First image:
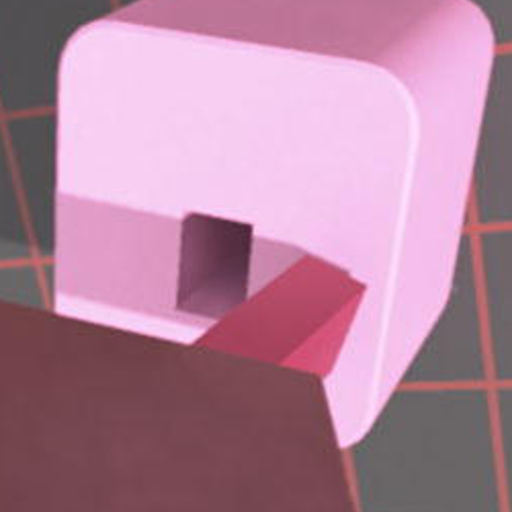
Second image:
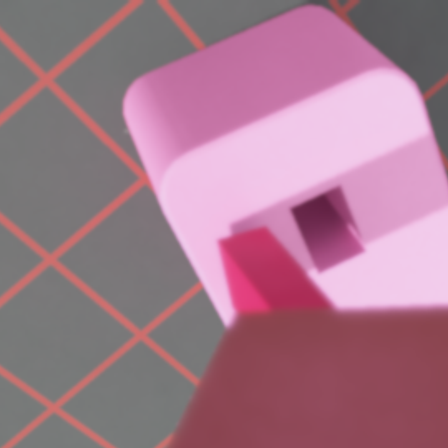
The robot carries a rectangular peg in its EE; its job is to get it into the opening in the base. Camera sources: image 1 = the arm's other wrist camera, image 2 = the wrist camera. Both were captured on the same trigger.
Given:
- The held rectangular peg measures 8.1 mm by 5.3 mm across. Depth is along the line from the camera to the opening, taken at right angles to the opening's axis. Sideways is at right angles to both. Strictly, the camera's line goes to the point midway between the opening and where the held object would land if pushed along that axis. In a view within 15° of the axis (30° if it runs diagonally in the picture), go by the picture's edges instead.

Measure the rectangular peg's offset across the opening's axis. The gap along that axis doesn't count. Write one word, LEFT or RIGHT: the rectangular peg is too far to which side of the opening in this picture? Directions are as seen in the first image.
RIGHT
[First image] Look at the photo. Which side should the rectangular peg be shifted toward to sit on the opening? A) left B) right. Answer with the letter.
A
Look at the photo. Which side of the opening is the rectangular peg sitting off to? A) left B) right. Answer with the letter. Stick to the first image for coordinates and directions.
B
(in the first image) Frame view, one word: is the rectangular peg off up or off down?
down
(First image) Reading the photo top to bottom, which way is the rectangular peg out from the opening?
Toward the bottom
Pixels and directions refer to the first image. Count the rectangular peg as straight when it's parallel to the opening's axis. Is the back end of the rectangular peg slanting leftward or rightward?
It slants leftward.
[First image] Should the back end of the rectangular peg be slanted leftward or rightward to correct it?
It should be slanted rightward.
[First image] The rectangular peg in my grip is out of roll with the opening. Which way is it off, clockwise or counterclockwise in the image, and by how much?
Clockwise, by 13°.
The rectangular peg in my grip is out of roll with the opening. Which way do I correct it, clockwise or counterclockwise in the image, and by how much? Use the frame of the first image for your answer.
Counterclockwise, by 13°.
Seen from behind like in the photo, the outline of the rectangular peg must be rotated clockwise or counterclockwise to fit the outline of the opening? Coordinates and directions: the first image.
counterclockwise
